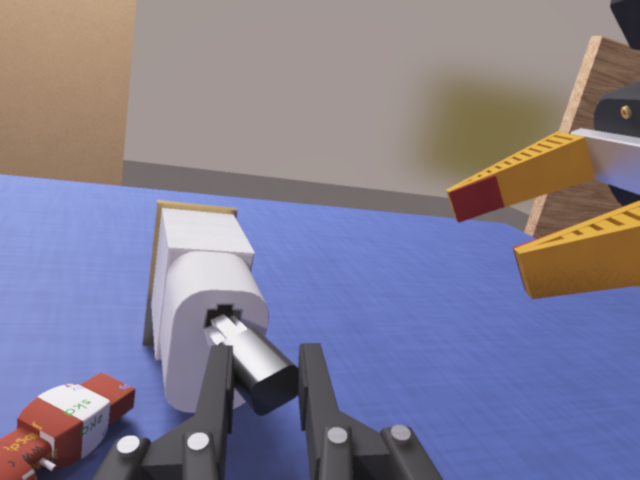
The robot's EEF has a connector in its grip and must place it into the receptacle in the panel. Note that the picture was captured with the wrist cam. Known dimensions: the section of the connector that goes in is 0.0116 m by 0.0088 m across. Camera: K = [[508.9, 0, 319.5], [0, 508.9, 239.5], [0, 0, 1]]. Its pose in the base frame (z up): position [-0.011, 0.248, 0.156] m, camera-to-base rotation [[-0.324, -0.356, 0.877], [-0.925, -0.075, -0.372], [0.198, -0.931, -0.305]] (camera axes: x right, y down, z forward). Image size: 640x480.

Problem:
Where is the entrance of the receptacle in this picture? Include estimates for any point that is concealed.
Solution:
(223, 318)
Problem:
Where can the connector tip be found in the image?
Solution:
(220, 329)
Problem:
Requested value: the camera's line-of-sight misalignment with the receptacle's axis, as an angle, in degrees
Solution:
30.9°
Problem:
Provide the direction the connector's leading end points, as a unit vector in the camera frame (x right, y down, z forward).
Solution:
[-0.55, -0.29, 0.78]
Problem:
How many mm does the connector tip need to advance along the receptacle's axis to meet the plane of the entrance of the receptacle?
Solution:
3 mm
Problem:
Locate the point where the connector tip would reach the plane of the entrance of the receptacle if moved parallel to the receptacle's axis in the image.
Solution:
(219, 325)
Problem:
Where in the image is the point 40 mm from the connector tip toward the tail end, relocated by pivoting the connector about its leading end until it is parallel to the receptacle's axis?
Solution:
(242, 401)
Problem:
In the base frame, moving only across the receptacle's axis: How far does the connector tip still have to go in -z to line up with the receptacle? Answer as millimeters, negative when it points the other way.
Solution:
-3
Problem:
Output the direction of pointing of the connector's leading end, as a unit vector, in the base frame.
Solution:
[0.97, 0.24, -0.07]
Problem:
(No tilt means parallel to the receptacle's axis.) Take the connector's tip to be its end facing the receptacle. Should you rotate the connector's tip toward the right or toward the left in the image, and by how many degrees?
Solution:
Toward the right, 14.7°
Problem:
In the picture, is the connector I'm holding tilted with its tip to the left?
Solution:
Yes
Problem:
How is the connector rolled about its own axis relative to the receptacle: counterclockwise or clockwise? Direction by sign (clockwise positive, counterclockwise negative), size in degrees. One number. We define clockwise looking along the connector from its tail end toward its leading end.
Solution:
-20.3
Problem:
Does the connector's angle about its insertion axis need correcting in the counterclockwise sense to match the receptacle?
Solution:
No.
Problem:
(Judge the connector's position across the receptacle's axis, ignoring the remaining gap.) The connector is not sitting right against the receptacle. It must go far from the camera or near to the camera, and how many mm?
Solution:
Near to the camera, by 2 mm.
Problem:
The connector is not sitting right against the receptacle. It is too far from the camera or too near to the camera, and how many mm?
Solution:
Too far from the camera, by 2 mm.
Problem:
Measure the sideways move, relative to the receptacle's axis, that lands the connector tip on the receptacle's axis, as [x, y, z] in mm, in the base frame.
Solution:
[0.0, -1.1, 2.6]
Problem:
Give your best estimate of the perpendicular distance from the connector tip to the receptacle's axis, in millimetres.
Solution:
3 mm
